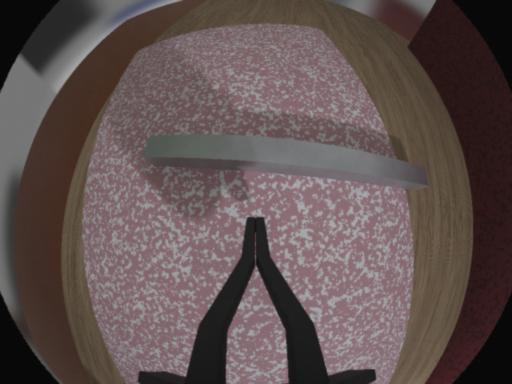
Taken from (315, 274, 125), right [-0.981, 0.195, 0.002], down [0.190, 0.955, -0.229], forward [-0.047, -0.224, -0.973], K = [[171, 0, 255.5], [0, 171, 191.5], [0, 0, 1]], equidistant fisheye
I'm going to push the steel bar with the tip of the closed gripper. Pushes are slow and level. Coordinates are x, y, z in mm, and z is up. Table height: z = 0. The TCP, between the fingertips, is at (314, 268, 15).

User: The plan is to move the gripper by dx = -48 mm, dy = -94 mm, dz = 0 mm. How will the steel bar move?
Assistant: It slides, and turns clockwise by about 30° (seen from above).
